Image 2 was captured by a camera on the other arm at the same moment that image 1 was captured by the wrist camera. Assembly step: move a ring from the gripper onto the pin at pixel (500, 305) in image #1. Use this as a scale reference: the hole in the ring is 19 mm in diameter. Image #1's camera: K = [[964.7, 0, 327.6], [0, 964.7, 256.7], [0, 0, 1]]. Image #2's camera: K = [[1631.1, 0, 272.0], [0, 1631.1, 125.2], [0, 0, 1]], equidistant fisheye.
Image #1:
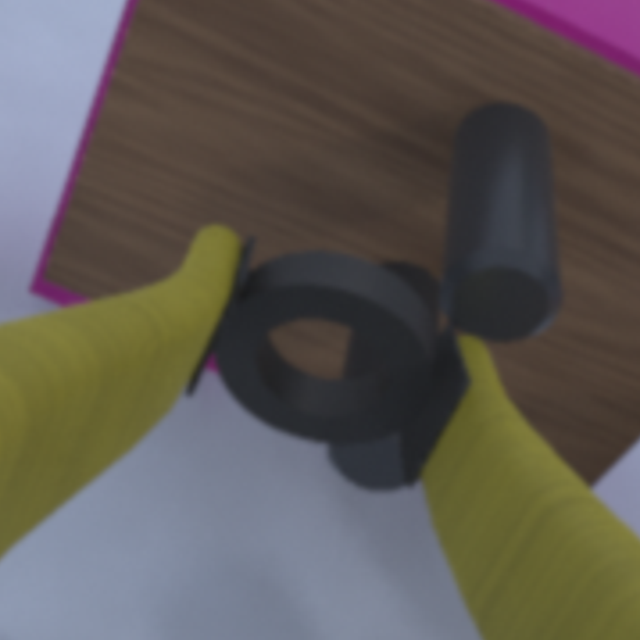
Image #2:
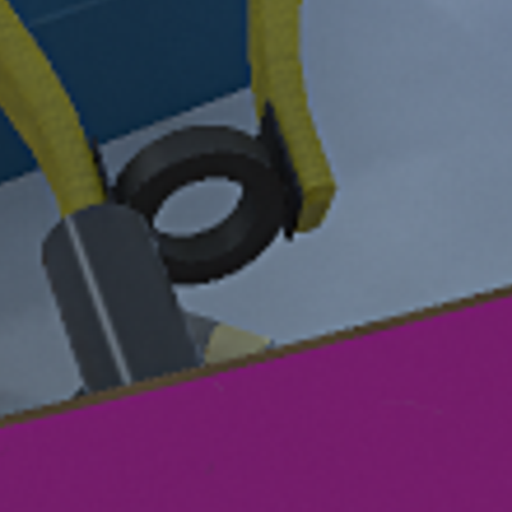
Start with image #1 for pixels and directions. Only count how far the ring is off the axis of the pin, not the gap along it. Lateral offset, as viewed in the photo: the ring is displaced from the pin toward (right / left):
Left
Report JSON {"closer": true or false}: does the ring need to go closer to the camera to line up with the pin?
{"closer": true}
